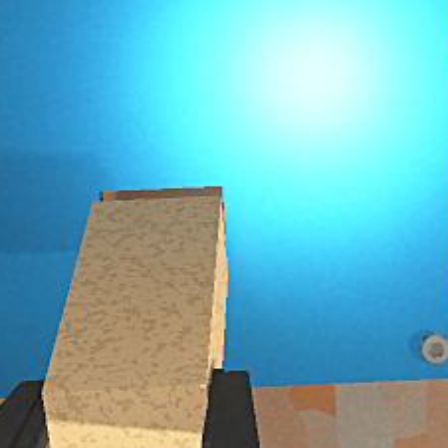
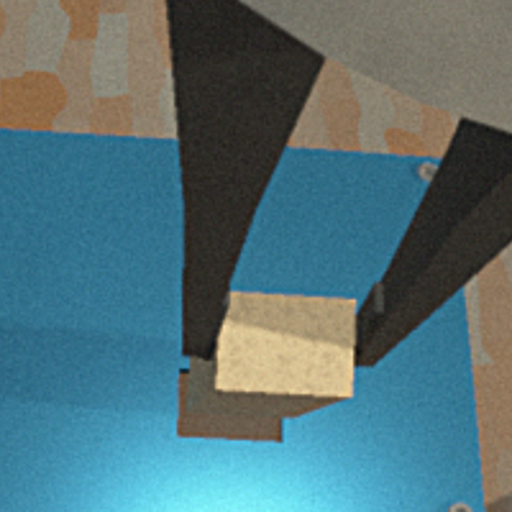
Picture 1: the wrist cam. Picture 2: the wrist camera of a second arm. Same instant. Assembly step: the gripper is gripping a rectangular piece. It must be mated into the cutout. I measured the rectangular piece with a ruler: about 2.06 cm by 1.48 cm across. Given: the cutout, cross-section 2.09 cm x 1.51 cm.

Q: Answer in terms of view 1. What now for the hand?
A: Tilt the rectangular piece's tail end 22° up in the image, pivoting on its tip. Move the rectangular piece 0.9 mm left. Then push it straight in.
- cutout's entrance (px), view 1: [163, 232]
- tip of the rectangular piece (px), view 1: [161, 239]
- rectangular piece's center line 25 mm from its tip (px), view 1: [148, 320]
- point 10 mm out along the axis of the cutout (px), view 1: [157, 239]
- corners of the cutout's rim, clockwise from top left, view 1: [99, 191], [222, 185], [227, 273], [105, 279]
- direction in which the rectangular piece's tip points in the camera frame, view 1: [-0.02, -0.46, 0.89]
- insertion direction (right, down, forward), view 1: [0.00, -0.10, 0.99]
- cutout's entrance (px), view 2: [230, 405]
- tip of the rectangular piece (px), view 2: [242, 377]
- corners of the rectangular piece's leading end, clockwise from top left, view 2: [190, 335], [297, 341], [293, 418], [186, 412]
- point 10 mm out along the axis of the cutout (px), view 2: [236, 382]
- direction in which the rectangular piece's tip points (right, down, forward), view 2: [0.01, 0.21, 0.98]
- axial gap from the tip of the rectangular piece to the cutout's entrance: 11.8 mm
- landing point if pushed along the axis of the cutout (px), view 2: [234, 404]
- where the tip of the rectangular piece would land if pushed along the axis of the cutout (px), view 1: [168, 230]
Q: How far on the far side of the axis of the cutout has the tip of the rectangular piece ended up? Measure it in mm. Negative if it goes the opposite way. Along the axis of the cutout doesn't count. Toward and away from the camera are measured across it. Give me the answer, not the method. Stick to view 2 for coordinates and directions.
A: 0.5
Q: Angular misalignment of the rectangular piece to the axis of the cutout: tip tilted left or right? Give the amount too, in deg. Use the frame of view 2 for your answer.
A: 5° left
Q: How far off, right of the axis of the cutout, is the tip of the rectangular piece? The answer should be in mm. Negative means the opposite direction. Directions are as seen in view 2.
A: 0.8
